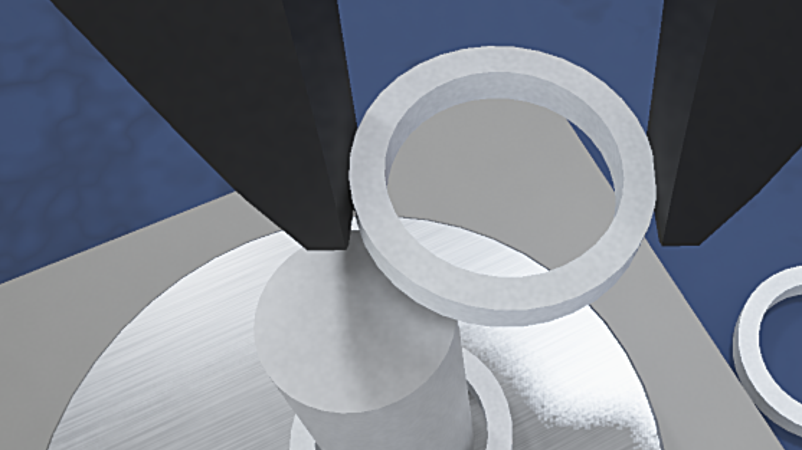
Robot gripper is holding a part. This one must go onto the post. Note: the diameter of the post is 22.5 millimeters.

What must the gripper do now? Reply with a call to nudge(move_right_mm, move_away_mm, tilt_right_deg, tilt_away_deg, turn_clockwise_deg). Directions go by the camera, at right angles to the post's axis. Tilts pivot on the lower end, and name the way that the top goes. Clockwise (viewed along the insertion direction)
nudge(-19.0, -12.2, -4, 2, 0)
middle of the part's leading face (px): (503, 191)
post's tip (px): (356, 316)
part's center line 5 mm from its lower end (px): (505, 170)
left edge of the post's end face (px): (253, 334)
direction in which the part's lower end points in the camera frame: [-0.11, 0.43, 0.89]
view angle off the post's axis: 26°
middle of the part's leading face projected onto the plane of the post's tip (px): (503, 198)
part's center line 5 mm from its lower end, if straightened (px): (502, 168)
